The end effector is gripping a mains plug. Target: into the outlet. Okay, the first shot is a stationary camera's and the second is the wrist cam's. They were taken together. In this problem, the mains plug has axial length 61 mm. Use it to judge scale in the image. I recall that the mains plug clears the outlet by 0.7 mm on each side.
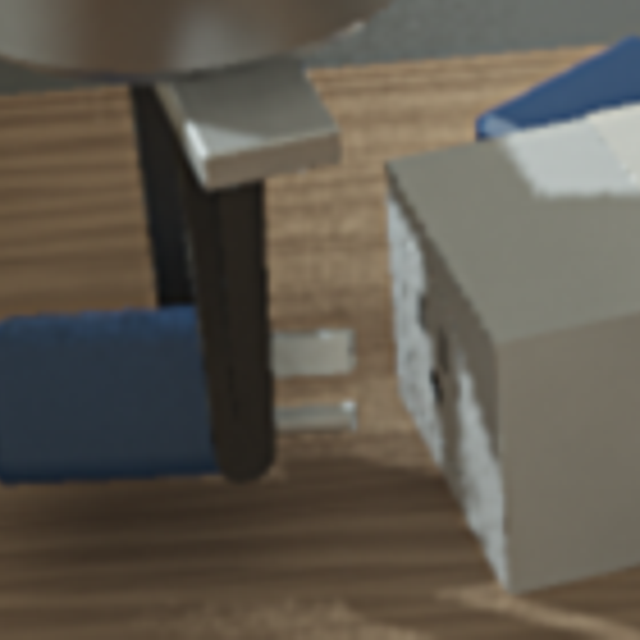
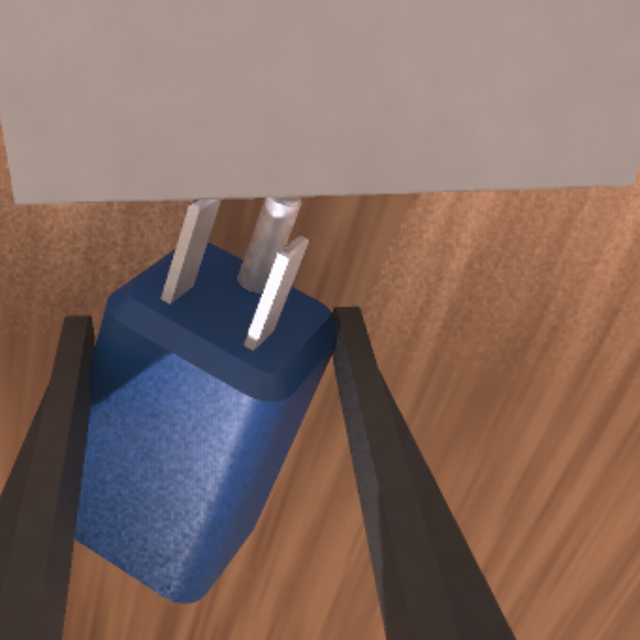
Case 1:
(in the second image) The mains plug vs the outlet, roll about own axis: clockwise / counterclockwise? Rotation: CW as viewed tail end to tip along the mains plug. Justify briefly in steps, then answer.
Across its tip, its midline runs from (220, 183) to (316, 233)
Matched to the outlet, that would run from (213, 195) to (320, 220)
So it's rolled about 30° counterclockwise
So: counterclockwise
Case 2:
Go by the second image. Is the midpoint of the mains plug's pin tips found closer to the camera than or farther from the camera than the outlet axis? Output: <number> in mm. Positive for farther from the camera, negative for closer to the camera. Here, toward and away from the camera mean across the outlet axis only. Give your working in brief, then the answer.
The second image: tip at (267, 208), outlet at (252, 100)
The first image: tip at (354, 381), outlet at (433, 356)
Let g be the gap along the axis, d the offset away from the second image's camera, and s the offset to the right in the second image
s ≈ 1.9 mm
In the second image it looks 13.3 mm out along the axis: 0.93 g - 0.38 d = 13.3
In the first image it looks 1.2 mm across the axis (down is positive): 0.86 d + 0.52 s = 1.2
Solving: g = 14.4 mm, d = 0.2 mm
So: +0.2
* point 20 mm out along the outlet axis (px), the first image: (319, 381)
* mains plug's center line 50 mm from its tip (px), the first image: (58, 396)
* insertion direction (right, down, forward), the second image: [-0.01, -0.82, -0.58]
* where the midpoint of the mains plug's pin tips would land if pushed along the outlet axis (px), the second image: (268, 100)
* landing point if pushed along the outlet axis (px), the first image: (437, 363)
